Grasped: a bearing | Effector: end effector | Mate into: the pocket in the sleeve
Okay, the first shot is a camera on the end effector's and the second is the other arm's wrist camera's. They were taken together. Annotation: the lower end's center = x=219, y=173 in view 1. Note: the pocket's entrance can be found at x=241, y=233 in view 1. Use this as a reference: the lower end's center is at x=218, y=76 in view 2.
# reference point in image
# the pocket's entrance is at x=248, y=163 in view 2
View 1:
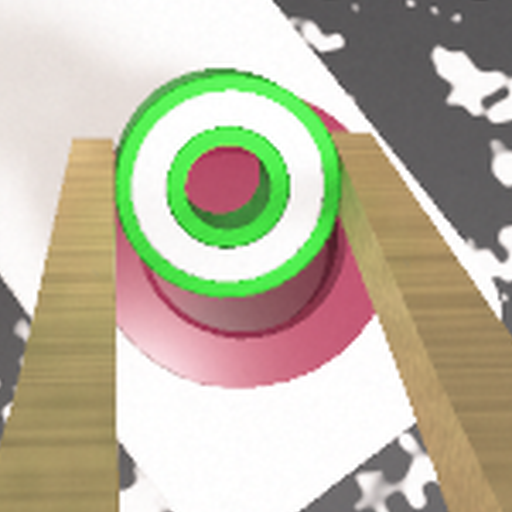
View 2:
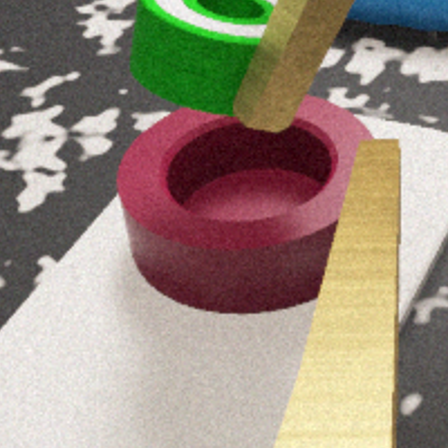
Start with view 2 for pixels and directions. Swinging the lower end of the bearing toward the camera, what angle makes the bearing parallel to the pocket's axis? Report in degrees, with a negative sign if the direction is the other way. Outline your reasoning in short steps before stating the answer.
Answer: If it were straight, the bearing would be seen about 58° from end-on
It's seen about 66° from end-on
Its tail end leans 66 - 58 = 8° away from the camera, so its lower end points toward the camera
So: -8
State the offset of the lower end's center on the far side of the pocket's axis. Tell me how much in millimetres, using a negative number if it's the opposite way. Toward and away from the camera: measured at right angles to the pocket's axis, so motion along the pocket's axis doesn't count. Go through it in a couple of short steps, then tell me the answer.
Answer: Lower end at x=218, y=76, pocket at x=248, y=163
Gap along the axis ≈ 22.1 mm
Pushed straight in, it lands at x=235, y=187
Its miss has a component of 22.1 px toward the camera
Scale that way ≈ 3.58 px/mm
Offset = 22.1 / 3.58 = 6.2 mm
So: -6.2
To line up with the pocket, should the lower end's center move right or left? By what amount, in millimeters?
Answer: right, 2.8 mm
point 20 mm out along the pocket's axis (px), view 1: x=254, y=213
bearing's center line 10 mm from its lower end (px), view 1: x=226, y=185
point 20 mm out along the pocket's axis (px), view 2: x=234, y=64
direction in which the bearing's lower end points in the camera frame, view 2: [-0.22, 0.87, 0.45]
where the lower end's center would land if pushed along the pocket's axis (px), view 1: x=209, y=200
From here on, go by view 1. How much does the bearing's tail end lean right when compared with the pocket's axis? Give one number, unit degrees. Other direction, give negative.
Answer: 1
